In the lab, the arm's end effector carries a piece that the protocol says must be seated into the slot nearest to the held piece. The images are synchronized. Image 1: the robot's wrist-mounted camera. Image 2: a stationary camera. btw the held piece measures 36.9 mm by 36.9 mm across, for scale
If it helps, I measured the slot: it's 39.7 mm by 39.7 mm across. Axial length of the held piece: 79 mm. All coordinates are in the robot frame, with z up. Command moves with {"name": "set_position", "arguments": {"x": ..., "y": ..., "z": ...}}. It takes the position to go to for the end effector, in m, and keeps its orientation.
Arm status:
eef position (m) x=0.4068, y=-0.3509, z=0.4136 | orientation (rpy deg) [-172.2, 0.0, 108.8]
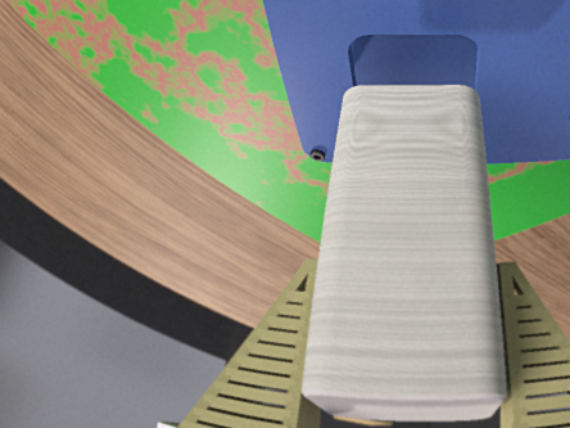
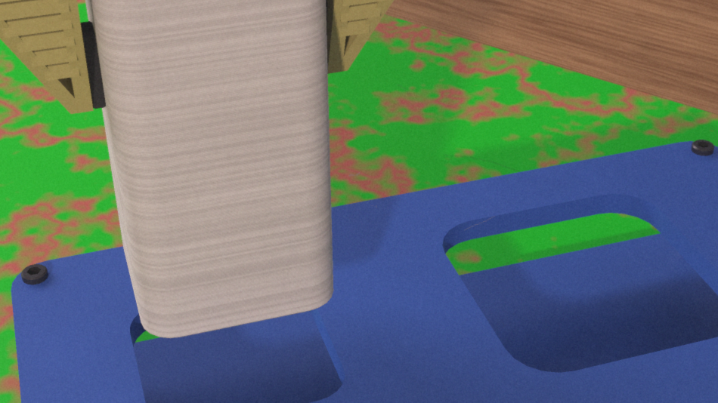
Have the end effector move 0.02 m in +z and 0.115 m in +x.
{"name": "set_position", "arguments": {"x": 0.5218, "y": -0.3509, "z": 0.4336}}
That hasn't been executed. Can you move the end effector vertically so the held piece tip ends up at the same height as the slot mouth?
{"name": "set_position", "arguments": {"x": 0.4068, "y": -0.3509, "z": 0.3937}}
